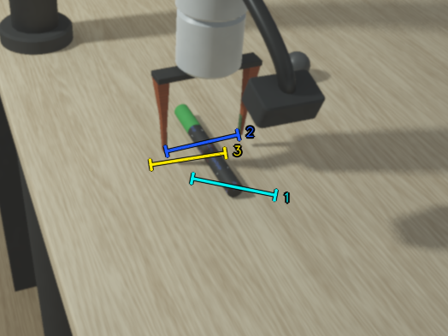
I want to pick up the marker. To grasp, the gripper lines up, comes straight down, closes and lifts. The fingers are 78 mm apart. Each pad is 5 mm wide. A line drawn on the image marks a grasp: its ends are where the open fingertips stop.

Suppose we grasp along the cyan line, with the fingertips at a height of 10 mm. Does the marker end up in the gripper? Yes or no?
No
